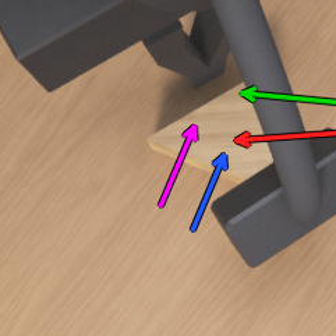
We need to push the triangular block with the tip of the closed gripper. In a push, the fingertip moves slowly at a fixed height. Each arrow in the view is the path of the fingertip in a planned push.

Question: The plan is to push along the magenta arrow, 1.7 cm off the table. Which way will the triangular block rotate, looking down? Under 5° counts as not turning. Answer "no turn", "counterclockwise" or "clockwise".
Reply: clockwise
